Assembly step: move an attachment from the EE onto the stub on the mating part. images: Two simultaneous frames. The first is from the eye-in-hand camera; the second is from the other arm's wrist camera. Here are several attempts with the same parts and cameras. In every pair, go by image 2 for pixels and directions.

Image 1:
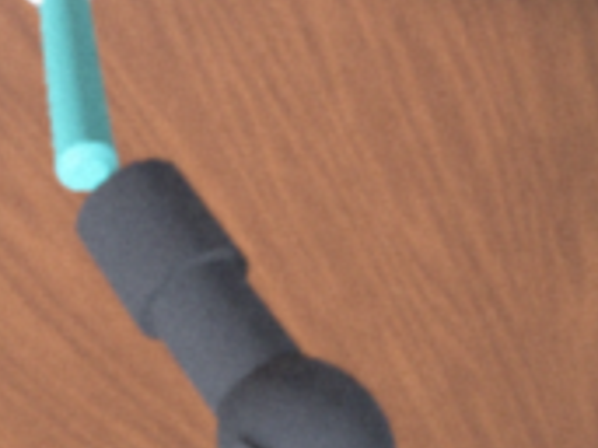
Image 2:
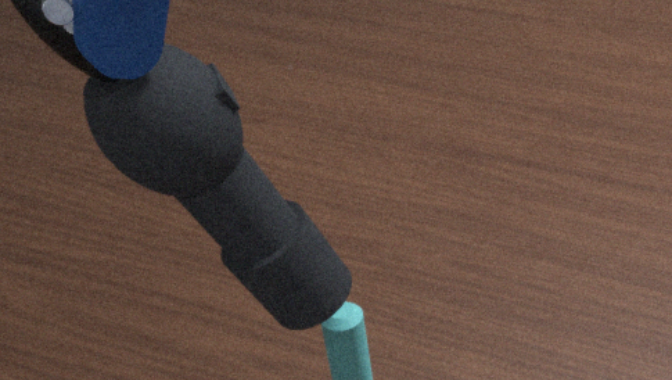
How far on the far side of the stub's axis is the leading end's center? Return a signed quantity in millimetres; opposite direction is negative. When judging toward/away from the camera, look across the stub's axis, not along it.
-1.7
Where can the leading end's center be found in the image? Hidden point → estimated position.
(313, 295)
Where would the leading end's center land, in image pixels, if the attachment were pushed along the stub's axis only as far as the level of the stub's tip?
(318, 319)

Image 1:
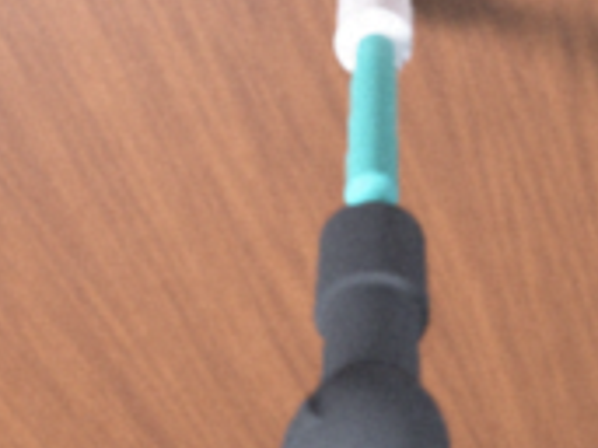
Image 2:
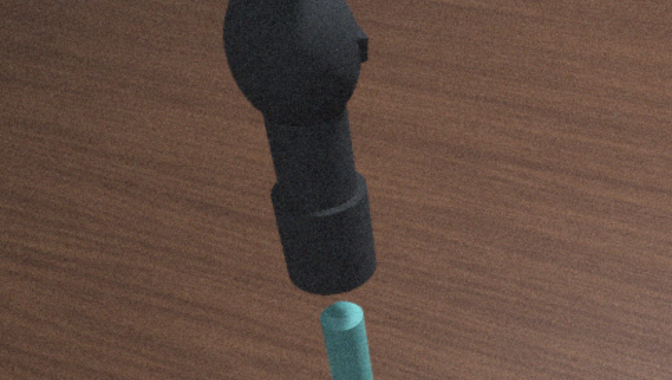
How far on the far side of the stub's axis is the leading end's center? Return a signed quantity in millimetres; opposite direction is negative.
0.0
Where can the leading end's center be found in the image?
(332, 267)
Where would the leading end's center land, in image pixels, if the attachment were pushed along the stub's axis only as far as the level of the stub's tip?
(340, 309)

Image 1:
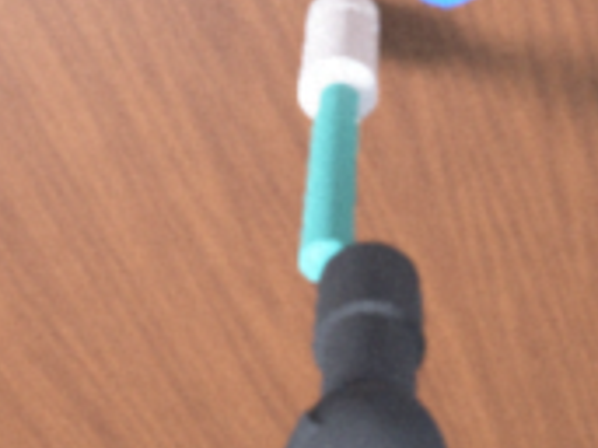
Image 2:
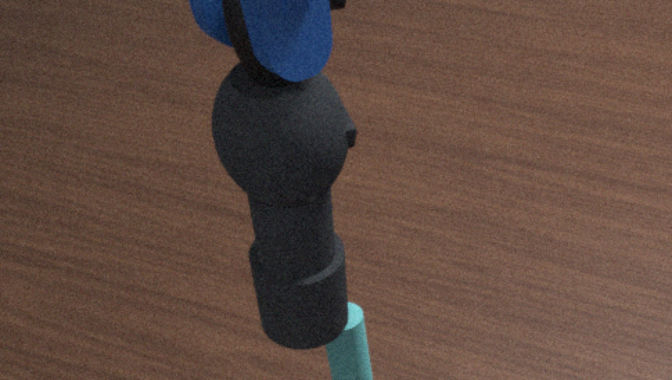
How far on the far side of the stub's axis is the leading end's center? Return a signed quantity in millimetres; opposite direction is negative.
-1.7
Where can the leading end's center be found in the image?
(305, 317)
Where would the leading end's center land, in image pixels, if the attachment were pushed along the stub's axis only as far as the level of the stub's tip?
(306, 322)
